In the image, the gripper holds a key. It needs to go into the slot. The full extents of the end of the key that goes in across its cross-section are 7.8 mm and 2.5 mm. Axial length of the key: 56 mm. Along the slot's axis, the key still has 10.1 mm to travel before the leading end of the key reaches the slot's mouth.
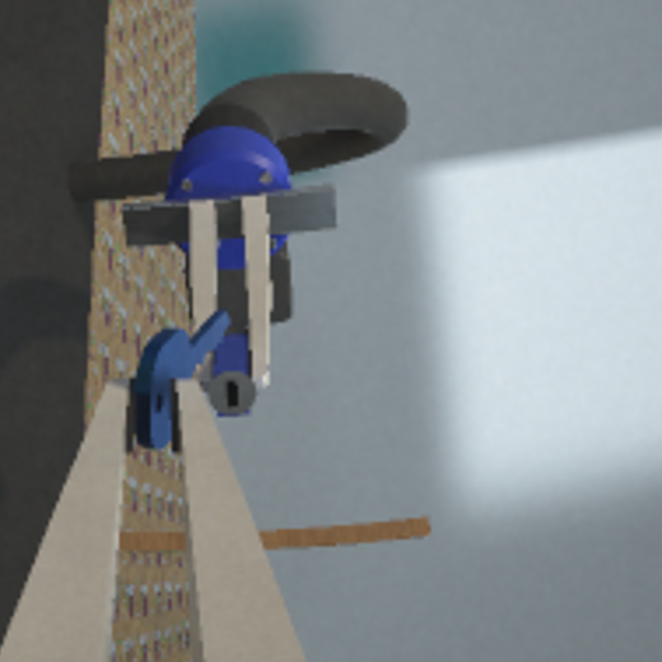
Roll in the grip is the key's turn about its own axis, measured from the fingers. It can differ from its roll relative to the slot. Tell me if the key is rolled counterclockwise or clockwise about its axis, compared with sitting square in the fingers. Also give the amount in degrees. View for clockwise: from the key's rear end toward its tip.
Can't tell exactly from this view: somewhere between 16° clockwise and 17° counterclockwise. I'd look again from closer, or from another side.
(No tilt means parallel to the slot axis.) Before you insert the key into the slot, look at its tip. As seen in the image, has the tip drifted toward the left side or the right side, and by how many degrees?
The right side, 15 degrees
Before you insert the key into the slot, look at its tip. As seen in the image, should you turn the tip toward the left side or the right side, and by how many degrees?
The left side, 15 degrees
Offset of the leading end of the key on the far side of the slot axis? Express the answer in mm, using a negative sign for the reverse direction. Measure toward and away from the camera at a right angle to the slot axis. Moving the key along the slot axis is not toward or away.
-24.5
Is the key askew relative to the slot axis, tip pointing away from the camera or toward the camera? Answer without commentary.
toward
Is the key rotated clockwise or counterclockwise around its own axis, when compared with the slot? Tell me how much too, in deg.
Unclear from this view: probably between 32° clockwise and 1° counterclockwise. A closer look or another angle would help.
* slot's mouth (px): (232, 393)
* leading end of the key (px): (223, 320)
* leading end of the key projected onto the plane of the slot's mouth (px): (224, 310)
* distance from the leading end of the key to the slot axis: 24.8 mm
